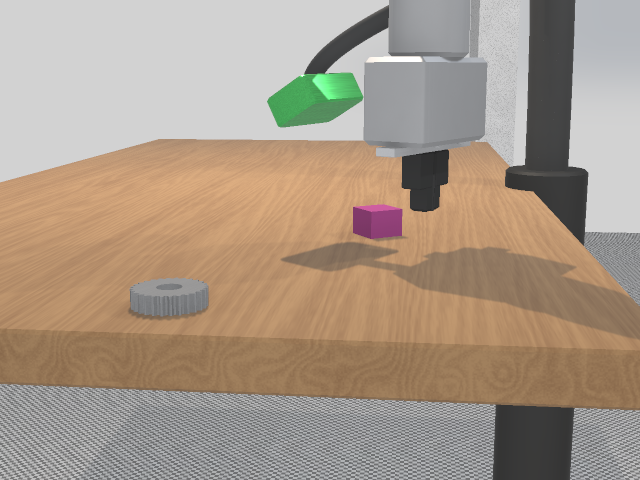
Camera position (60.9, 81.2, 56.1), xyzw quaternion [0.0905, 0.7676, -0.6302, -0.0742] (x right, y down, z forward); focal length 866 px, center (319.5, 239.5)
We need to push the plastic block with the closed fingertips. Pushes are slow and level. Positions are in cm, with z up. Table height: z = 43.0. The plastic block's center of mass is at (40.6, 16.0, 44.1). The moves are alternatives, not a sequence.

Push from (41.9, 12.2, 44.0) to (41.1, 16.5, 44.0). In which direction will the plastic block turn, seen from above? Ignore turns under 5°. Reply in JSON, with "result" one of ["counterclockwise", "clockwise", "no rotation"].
{"result": "counterclockwise"}

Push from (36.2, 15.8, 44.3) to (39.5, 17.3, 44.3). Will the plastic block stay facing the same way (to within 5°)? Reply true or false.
false

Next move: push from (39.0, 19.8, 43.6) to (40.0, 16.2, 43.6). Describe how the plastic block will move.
It slides, and turns counterclockwise by about 25° (seen from above).

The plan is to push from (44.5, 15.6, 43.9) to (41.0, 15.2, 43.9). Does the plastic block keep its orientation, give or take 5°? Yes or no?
No

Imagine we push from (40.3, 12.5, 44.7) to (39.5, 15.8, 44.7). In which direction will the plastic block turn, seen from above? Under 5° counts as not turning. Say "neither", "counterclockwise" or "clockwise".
clockwise

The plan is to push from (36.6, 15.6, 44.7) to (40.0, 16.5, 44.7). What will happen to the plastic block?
It slides, and turns clockwise by about 35° (seen from above).
